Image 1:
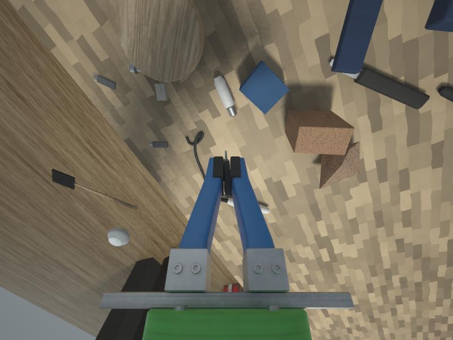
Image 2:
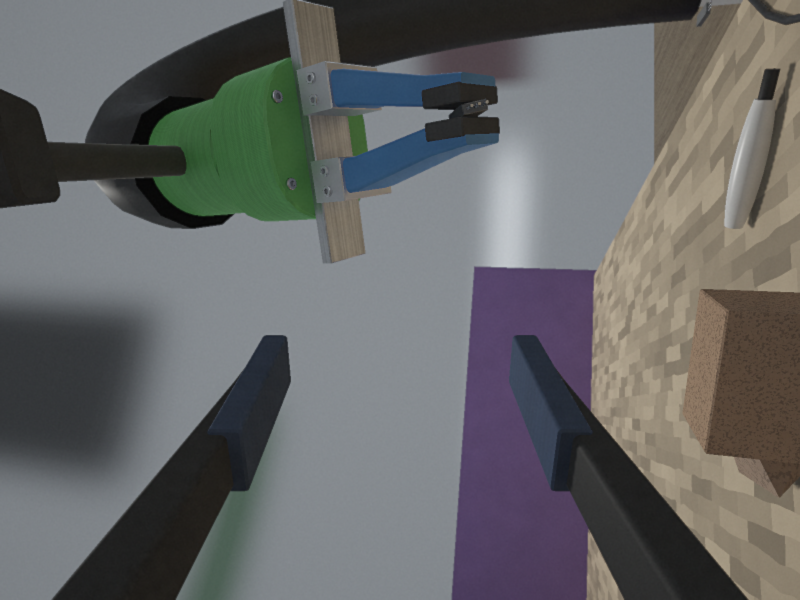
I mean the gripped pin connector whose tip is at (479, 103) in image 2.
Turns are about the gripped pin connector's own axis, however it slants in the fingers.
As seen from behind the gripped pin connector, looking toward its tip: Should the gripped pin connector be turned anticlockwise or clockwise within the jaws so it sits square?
Anticlockwise
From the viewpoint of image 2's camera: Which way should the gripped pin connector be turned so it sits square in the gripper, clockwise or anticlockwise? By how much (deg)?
Clockwise, 6°
